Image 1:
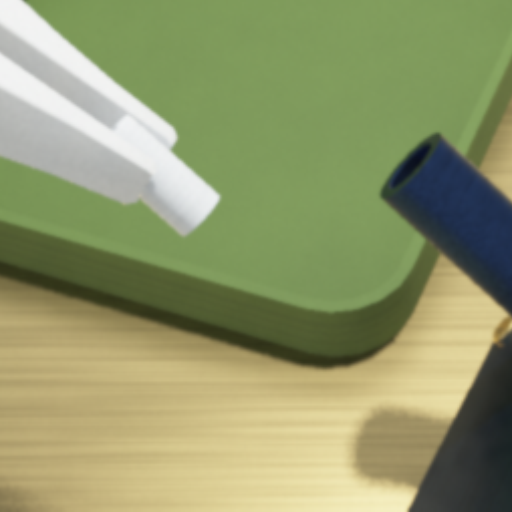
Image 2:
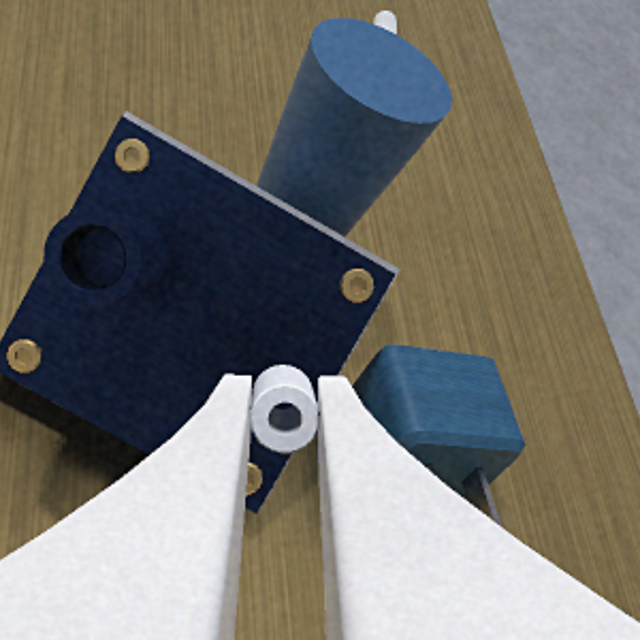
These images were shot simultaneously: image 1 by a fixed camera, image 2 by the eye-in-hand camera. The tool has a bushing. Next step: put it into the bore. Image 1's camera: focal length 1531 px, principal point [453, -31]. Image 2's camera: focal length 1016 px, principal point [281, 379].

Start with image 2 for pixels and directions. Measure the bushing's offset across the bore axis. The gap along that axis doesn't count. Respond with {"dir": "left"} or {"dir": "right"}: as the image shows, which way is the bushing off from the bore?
{"dir": "right"}

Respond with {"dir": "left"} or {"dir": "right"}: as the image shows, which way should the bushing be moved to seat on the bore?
{"dir": "left"}

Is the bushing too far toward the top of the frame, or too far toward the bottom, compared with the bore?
Too far toward the bottom
